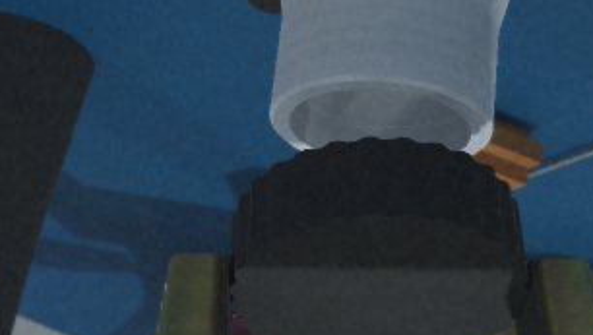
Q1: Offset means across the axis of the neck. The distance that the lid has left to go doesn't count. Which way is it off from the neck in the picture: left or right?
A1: Right
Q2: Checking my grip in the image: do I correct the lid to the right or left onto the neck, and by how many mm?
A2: Left, 0.6 mm
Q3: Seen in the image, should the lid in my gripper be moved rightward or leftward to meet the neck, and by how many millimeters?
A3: Leftward, 0.6 mm
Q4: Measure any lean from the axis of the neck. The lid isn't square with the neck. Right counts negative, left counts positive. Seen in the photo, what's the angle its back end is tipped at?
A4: -7°
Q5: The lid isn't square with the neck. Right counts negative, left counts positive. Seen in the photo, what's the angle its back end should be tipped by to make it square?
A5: 7°
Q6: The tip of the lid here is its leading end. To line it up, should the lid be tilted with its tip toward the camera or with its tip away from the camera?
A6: Tilt it 17° with its tip toward the camera.
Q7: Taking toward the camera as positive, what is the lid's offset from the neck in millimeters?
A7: 6.2 mm
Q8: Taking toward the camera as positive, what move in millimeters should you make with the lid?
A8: -6.2 mm
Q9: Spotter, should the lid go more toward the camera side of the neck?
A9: No
